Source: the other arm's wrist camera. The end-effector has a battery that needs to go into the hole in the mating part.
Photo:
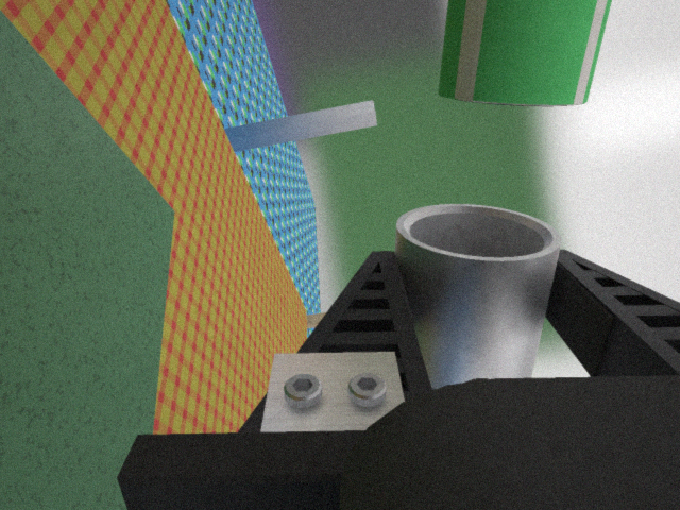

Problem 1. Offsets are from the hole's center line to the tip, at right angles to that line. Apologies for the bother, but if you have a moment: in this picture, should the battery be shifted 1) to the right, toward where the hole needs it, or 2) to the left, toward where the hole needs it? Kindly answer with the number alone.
2

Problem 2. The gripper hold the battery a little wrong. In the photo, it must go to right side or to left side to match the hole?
Left side

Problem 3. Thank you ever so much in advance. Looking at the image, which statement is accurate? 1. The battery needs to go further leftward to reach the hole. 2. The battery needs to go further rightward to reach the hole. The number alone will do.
1

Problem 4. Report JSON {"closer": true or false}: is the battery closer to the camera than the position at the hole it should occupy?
{"closer": false}

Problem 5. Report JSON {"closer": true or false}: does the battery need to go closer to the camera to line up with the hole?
{"closer": true}

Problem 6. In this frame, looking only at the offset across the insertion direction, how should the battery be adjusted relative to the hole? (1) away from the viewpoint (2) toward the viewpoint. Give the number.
2
